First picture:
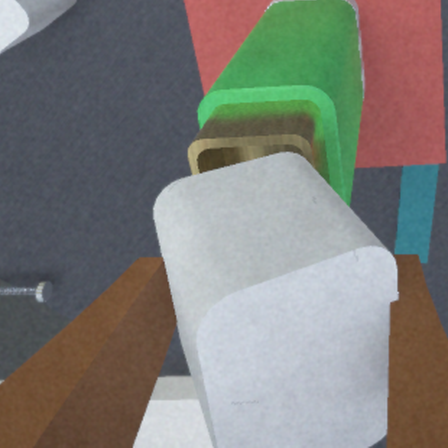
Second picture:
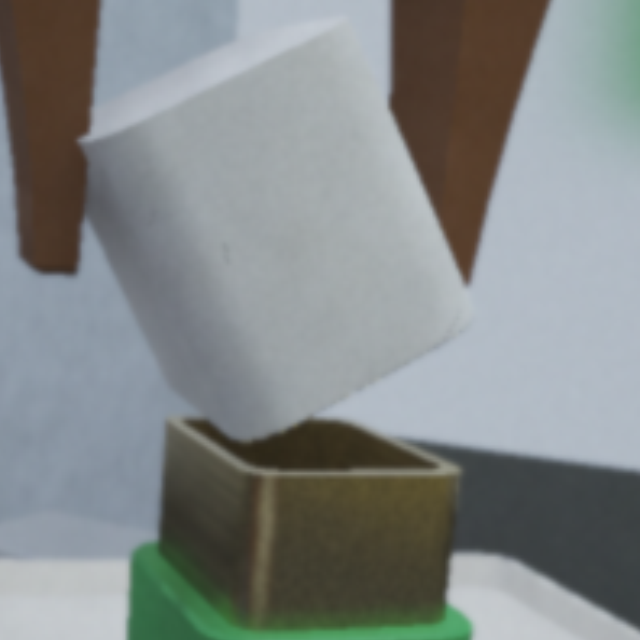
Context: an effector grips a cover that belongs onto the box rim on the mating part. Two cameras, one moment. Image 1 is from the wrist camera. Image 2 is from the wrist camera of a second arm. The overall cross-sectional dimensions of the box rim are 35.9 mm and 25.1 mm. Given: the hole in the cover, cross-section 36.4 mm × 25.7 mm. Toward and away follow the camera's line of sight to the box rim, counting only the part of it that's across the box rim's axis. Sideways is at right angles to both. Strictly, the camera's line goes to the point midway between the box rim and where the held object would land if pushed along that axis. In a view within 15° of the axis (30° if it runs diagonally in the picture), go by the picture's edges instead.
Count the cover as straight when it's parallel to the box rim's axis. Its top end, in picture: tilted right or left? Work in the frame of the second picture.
left

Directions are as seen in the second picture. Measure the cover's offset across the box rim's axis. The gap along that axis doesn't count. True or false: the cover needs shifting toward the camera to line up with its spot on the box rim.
True

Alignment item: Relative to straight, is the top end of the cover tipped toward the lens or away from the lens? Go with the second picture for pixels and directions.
The top end is tipped 12.0° toward the lens.

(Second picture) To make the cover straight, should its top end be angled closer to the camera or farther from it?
It should be angled farther from the camera.
